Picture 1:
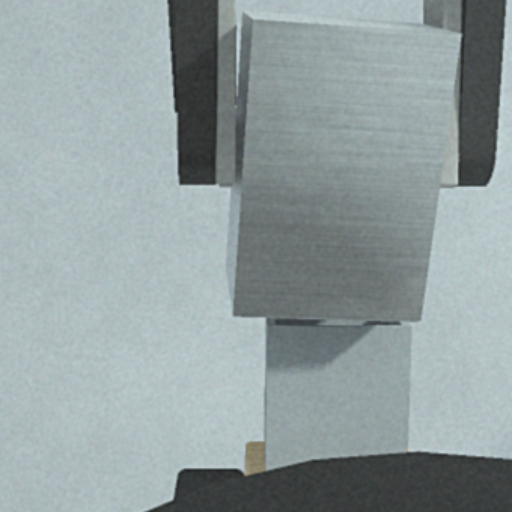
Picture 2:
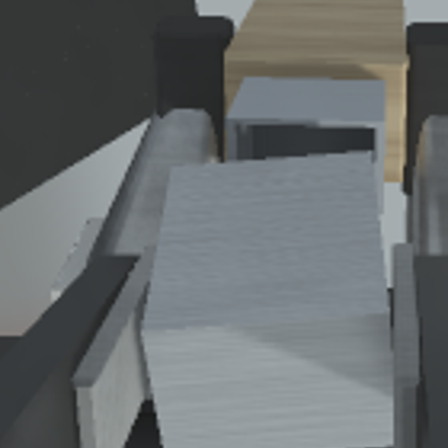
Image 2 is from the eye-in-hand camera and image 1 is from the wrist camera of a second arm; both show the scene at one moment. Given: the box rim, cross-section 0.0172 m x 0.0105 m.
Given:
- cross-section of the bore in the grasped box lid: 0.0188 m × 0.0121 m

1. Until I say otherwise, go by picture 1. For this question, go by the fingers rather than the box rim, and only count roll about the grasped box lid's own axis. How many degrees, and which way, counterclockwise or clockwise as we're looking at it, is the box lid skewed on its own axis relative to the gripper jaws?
3 degrees counterclockwise

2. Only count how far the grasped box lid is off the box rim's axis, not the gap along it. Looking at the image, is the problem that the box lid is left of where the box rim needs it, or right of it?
It's left of it.

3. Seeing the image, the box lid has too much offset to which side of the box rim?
The left

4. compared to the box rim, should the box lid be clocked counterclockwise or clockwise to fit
clockwise

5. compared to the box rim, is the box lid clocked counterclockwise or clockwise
counterclockwise

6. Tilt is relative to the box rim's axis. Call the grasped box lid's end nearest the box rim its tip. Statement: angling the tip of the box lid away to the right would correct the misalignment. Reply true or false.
true

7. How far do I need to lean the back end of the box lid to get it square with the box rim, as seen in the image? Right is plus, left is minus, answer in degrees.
-5°

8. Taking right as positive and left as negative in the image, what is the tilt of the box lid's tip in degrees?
-5°

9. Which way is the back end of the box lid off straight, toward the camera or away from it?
Toward the camera, by 9°.

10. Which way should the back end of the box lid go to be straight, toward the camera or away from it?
Away from the camera, by 9°.

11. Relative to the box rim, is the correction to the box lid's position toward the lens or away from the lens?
Away from the lens

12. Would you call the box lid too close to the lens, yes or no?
Yes

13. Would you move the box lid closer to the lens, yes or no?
No
